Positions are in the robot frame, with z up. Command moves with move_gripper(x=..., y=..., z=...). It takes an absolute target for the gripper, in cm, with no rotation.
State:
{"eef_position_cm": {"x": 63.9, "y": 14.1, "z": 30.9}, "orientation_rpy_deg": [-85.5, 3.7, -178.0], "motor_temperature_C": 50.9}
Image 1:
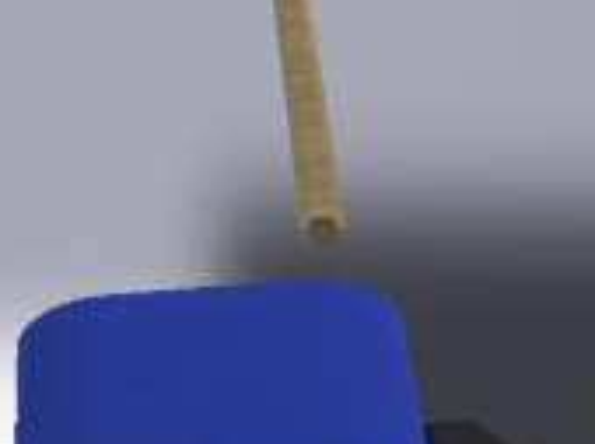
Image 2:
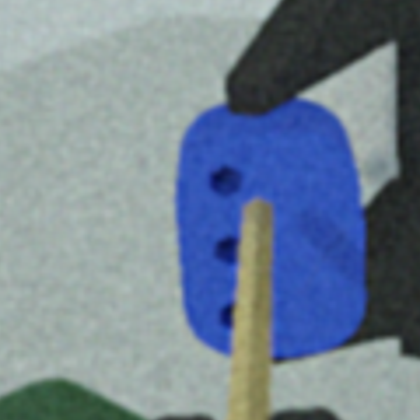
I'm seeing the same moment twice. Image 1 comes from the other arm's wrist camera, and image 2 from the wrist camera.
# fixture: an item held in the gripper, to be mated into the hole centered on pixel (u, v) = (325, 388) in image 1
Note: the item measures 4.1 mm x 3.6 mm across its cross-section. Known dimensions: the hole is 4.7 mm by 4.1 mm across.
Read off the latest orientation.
[-85.5, 3.7, -178.0]
